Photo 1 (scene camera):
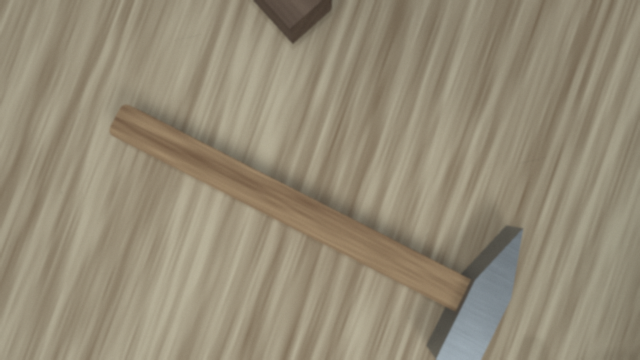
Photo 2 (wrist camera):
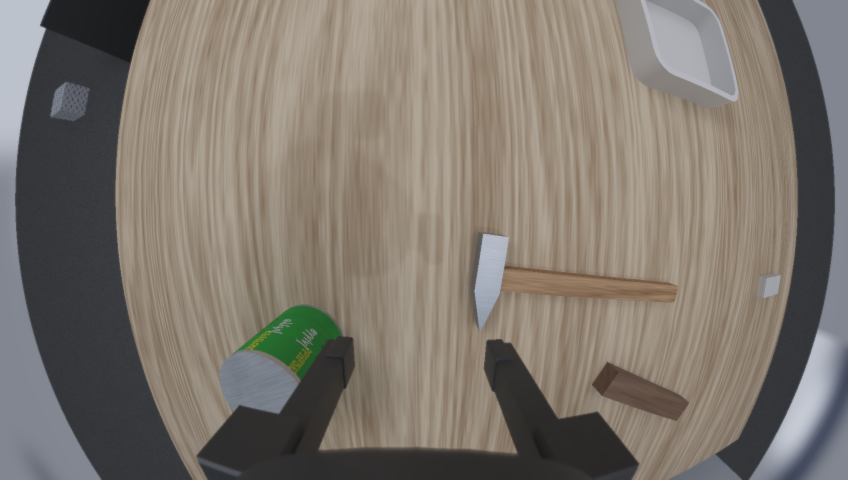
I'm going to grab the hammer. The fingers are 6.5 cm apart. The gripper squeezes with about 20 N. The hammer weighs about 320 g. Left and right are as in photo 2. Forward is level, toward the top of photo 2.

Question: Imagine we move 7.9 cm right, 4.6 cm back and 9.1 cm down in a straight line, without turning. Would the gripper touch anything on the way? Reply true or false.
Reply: false
